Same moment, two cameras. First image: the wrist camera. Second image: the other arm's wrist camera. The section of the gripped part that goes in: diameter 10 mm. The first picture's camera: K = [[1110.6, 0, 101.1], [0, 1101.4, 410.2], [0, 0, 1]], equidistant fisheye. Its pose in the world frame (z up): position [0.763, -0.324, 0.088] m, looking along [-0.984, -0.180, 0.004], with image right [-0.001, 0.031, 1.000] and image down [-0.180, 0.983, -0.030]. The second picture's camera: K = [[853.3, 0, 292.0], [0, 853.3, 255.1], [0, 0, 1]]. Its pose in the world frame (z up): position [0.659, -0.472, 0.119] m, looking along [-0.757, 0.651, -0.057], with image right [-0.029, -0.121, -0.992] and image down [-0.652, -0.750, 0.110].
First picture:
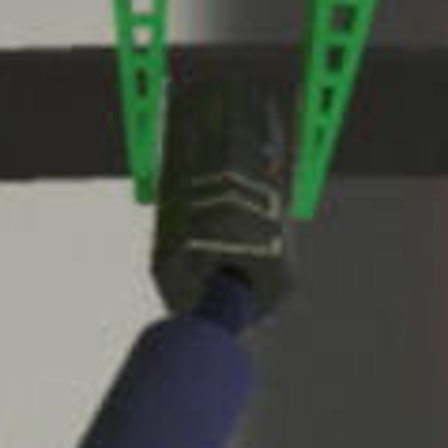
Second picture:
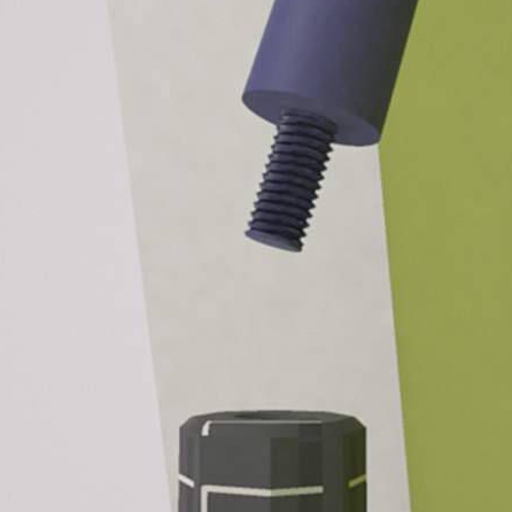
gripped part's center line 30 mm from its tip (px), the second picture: x=326, y=67
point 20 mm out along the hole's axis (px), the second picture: x=268, y=302
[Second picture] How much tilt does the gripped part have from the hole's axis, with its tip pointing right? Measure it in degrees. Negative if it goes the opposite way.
-17
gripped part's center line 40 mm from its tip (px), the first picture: x=157, y=438
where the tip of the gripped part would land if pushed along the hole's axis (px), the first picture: x=229, y=217
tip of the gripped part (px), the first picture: x=228, y=299
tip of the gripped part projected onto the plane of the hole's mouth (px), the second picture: x=272, y=426
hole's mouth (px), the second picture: x=267, y=416
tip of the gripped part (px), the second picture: x=272, y=243
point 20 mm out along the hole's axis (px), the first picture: x=225, y=342
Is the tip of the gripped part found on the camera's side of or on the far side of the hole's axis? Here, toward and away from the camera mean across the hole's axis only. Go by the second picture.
camera's side
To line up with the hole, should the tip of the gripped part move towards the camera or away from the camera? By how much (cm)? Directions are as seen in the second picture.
away, 1.82 cm
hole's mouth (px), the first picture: x=226, y=284
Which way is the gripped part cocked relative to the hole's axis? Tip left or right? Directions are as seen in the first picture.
right
